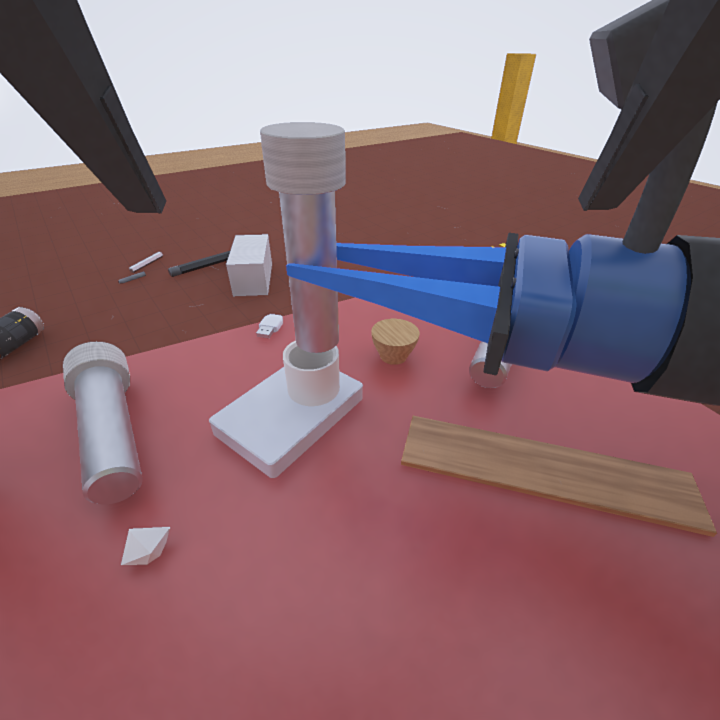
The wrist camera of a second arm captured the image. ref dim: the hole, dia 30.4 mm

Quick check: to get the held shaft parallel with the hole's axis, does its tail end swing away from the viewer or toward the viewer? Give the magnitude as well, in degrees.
0.0°
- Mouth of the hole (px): (310, 353)
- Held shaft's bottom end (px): (317, 342)
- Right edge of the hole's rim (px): (333, 351)
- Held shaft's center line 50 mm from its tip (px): (312, 272)
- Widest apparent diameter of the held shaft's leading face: 37 px
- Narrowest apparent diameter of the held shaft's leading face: 22 px
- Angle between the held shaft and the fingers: 90.0°
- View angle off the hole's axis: 52.4°
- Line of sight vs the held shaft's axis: 53.9°
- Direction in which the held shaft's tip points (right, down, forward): [-0.02, 0.78, 0.62]
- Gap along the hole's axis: 11 mm
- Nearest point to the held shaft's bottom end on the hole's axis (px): (309, 340)
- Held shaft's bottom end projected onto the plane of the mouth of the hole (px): (318, 354)
